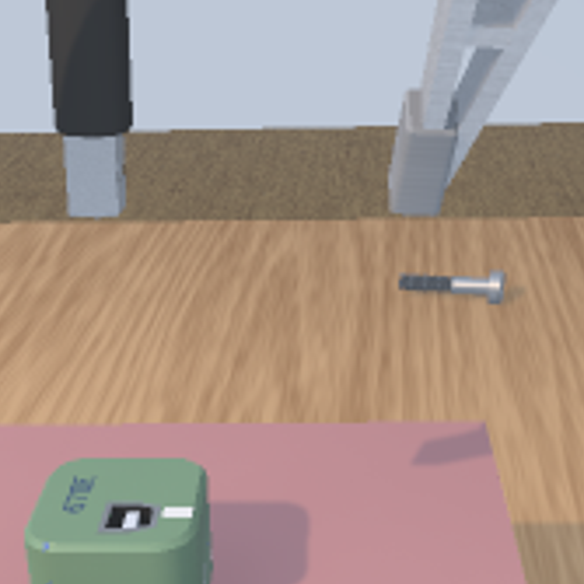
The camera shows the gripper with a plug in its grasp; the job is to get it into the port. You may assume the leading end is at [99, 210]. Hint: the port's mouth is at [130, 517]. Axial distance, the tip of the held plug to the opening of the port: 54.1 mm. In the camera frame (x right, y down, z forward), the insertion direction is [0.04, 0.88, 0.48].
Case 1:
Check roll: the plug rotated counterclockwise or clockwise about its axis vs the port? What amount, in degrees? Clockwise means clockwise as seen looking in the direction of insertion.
Hard to tell from this view: somewhere between 18° clockwise and 13° counterclockwise. A closer look or another angle would help.
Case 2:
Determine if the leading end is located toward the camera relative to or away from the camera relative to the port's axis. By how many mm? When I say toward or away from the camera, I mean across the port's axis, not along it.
toward, 2 mm
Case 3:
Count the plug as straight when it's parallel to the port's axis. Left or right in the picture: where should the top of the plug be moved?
Left
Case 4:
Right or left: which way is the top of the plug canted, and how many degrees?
Right, 2 degrees
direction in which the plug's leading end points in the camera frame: [0.00, 0.88, 0.48]
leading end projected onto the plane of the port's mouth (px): [129, 521]
